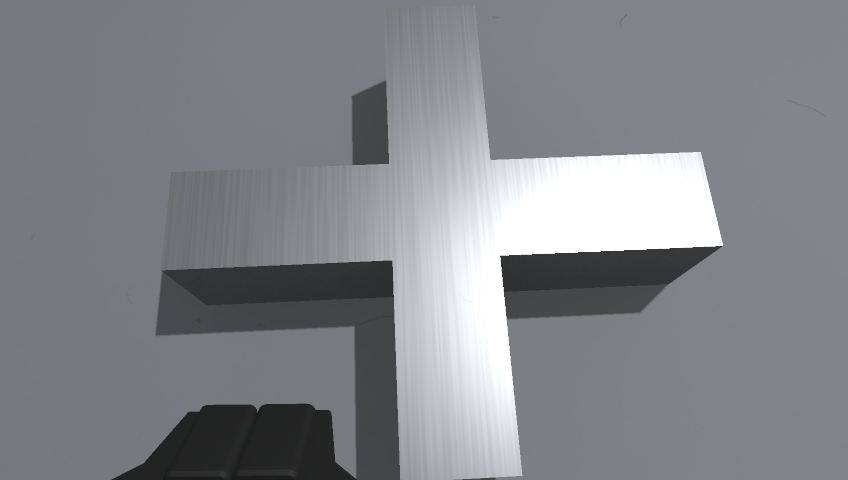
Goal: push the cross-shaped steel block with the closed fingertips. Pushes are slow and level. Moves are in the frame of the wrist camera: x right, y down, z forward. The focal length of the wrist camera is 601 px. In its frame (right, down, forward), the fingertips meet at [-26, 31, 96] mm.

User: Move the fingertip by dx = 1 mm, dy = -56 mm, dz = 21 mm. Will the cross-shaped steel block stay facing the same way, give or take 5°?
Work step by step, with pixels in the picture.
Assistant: The push goes from [261, 435] to [293, 112].
In the picture, it goes mostly up.
The center of mass is at [440, 232]. Projected to the push's height, it's at [440, 227].
The push's line passes left of the center of mass.
Pushing up, left of the center of mass, turns it clockwise.
Answer: No.
